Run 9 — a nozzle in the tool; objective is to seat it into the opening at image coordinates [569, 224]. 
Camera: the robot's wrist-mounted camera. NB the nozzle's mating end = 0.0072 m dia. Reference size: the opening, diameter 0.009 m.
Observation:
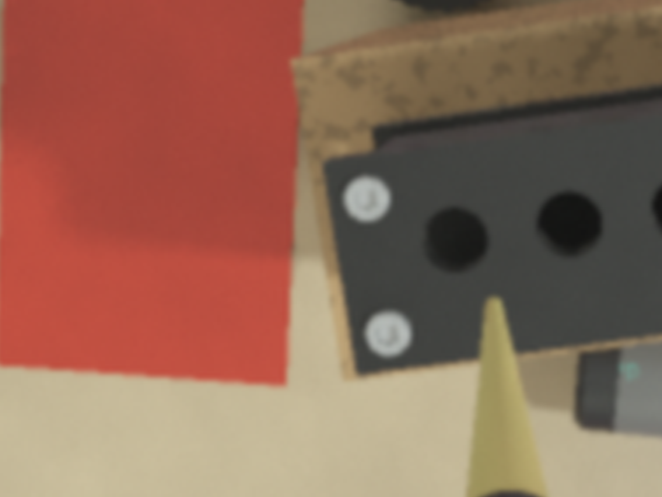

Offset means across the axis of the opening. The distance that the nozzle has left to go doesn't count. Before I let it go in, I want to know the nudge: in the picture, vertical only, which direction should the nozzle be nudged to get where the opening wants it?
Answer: Down
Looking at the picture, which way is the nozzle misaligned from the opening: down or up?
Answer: Up
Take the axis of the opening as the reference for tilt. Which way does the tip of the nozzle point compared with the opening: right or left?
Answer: Left
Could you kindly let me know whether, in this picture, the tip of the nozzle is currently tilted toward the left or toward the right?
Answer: The tip is tilted toward the left.
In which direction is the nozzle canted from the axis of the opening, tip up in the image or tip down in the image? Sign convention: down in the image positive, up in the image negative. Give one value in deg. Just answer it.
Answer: -11
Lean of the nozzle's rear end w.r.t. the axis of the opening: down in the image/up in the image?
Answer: Down
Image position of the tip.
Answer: (493, 304)
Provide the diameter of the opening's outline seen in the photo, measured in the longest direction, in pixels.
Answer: 67
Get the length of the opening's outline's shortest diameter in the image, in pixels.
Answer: 66
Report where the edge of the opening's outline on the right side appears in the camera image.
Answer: (603, 224)
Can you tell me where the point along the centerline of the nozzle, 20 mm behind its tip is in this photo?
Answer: (499, 388)
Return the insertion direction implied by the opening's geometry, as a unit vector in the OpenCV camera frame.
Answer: [0.06, -0.13, 0.99]
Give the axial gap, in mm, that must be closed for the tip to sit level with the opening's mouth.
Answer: Unclear when looking along the axis: probably 45 to 71 mm. A look from the side would settle it.
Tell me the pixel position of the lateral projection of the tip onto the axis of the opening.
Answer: (547, 322)
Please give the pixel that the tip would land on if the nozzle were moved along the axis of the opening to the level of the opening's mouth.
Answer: (529, 211)
